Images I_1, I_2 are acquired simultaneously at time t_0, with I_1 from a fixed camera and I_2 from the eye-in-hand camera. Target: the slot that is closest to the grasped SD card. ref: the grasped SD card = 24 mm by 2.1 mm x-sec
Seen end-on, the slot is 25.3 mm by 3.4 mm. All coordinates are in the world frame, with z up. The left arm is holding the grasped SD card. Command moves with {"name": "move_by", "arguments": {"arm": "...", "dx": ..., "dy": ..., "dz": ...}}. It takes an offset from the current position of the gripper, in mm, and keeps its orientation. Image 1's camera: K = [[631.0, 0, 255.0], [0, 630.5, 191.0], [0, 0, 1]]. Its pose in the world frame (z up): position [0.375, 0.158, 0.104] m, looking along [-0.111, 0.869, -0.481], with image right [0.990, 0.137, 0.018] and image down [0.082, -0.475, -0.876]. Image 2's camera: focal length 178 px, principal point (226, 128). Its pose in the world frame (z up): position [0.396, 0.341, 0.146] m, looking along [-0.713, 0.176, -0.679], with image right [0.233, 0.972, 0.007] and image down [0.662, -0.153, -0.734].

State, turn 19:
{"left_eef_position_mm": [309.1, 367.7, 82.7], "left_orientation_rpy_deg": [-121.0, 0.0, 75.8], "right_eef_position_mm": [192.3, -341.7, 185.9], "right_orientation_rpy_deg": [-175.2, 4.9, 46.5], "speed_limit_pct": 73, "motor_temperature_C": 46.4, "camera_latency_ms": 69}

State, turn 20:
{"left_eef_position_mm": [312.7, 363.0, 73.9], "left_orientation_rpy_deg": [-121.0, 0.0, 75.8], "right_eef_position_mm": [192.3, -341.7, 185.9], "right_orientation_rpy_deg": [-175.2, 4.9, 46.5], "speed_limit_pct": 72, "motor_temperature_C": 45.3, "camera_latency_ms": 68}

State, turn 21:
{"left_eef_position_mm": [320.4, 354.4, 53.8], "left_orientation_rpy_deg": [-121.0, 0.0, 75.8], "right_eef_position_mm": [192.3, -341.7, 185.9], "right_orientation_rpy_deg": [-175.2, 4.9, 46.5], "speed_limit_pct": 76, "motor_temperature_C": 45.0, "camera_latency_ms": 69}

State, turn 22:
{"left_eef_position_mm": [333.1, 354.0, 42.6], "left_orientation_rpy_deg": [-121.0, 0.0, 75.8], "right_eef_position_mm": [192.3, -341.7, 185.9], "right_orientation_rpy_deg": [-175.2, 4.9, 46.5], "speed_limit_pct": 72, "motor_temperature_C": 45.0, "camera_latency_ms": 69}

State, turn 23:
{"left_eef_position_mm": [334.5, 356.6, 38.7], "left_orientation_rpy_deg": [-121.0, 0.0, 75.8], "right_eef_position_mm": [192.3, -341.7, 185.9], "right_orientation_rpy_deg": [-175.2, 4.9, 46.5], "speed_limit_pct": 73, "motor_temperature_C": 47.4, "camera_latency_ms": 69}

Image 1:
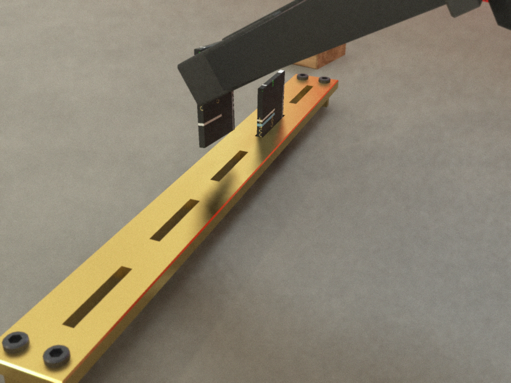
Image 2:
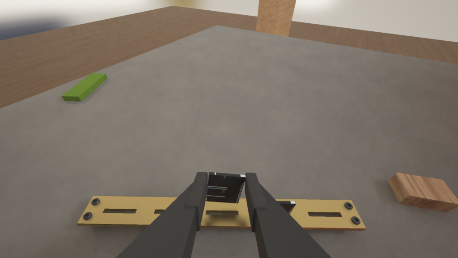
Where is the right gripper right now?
[192.3, -341.7, 185.9]
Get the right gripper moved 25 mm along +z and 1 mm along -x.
{"name": "move_by", "arguments": {"arm": "right", "dx": -1.0, "dy": 0.0, "dz": 25.0}}
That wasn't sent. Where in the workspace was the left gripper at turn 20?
[312.7, 363.0, 73.9]
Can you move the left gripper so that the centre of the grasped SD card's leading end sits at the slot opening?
{"name": "move_by", "arguments": {"arm": "left", "dx": 4.4, "dy": -1.2, "dz": -9.3}}
